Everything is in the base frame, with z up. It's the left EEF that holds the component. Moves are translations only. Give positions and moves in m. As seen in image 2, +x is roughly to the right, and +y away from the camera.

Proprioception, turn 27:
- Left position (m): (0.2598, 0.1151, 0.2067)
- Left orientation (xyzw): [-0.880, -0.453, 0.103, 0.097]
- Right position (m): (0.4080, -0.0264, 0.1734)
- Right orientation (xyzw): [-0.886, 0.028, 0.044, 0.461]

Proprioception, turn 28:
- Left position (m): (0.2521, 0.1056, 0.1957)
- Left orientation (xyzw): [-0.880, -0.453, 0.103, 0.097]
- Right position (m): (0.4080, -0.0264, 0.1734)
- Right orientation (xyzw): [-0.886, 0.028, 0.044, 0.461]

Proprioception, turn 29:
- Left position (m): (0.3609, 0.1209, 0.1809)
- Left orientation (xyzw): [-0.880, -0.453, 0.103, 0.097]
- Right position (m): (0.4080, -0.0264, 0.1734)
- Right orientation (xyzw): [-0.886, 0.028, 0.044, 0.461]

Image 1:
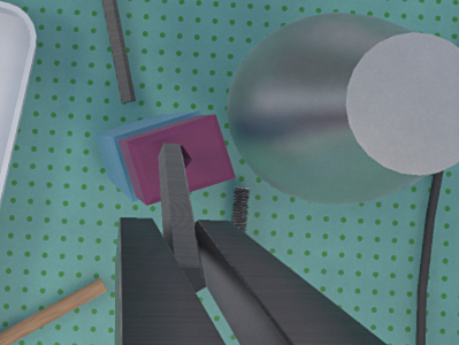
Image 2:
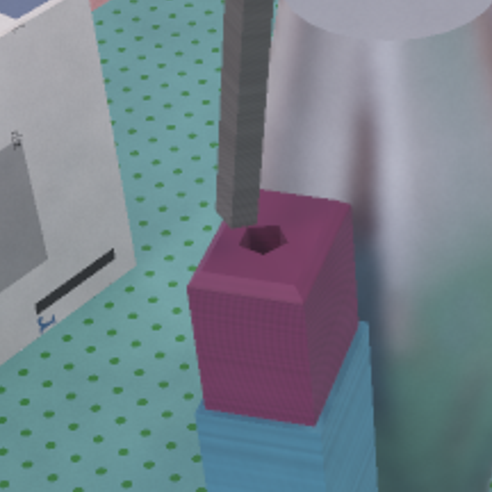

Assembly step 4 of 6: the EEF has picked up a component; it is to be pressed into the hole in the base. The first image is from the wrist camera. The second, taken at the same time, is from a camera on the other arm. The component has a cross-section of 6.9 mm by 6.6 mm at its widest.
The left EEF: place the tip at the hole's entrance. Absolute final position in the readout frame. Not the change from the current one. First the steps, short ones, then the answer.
Now at (0.3609, 0.1209, 0.1809)
Move by (0.0033, 0.0015, -0.0060)
x: 0.3609 + 0.0033 = 0.3642
y: 0.1209 + 0.0015 = 0.1224
z: 0.1809 - 0.0060 = 0.1749
Final answer: (0.3642, 0.1224, 0.1749)
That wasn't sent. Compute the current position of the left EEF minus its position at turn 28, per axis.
(0.1088, 0.0153, -0.0148)
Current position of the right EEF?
(0.4080, -0.0264, 0.1734)
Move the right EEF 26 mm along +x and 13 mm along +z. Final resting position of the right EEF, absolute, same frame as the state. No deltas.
(0.4340, -0.0264, 0.1864)
